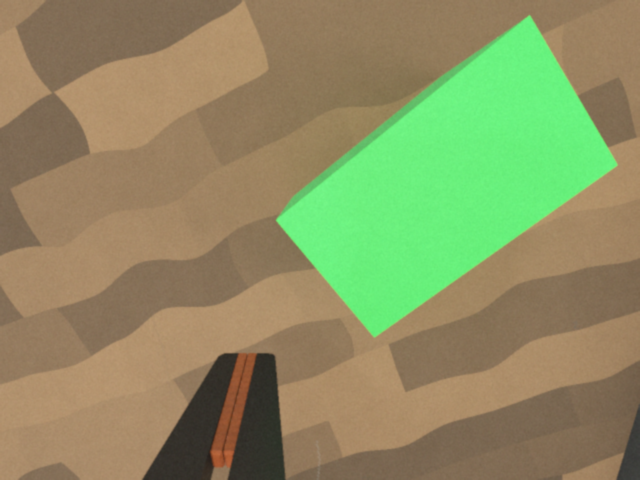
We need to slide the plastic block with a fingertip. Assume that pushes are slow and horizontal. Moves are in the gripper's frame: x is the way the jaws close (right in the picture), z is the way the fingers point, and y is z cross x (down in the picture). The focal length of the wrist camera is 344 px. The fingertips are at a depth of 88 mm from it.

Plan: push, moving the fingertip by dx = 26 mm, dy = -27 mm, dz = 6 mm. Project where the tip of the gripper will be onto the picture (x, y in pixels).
(351, 254)

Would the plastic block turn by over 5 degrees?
No.

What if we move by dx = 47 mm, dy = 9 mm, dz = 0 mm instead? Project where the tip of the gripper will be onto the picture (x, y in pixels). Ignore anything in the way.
(426, 384)

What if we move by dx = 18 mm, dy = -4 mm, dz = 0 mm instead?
(319, 347)

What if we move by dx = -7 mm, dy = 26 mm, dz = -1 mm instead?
(231, 430)

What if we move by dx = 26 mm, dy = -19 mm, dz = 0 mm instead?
(352, 296)

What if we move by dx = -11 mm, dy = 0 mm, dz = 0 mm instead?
(206, 358)
